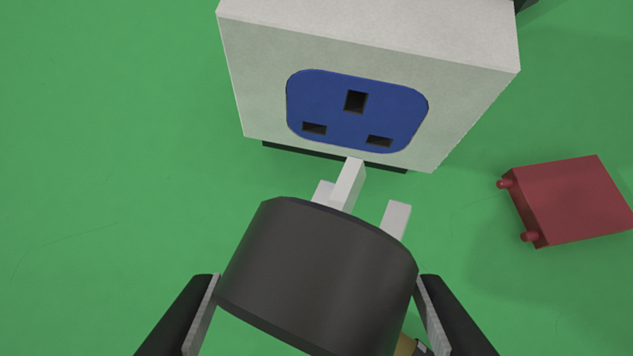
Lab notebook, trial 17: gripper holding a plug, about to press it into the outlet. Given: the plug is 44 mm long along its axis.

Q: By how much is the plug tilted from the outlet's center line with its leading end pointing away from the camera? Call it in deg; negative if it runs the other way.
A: -2
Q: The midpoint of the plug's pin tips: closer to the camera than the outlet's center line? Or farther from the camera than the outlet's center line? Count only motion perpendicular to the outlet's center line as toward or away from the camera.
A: closer
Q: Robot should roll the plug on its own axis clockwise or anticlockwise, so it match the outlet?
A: clockwise
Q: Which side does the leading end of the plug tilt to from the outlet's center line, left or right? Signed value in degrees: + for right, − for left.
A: 13
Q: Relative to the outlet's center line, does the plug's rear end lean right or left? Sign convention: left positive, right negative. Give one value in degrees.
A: 13
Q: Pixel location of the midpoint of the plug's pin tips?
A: [361, 178]
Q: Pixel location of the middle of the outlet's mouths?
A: [351, 118]
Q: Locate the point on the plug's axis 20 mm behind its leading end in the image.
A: [333, 244]
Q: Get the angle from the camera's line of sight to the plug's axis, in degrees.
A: 65
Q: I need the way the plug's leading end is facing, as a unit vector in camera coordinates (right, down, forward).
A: [0.40, -0.84, 0.37]
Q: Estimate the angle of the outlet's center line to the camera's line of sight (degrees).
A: 53
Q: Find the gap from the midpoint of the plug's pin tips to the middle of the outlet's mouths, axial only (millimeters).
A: 21
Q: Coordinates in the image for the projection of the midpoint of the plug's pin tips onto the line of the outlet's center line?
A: [341, 177]
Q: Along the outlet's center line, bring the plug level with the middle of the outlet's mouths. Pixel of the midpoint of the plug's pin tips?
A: [370, 118]
